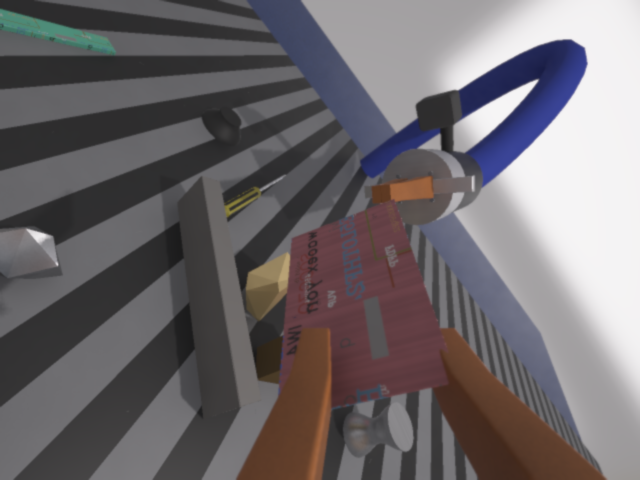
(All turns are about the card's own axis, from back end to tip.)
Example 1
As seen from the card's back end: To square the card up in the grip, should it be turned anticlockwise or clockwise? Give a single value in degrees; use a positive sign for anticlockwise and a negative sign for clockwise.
-25

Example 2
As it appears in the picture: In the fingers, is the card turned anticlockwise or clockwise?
Anticlockwise
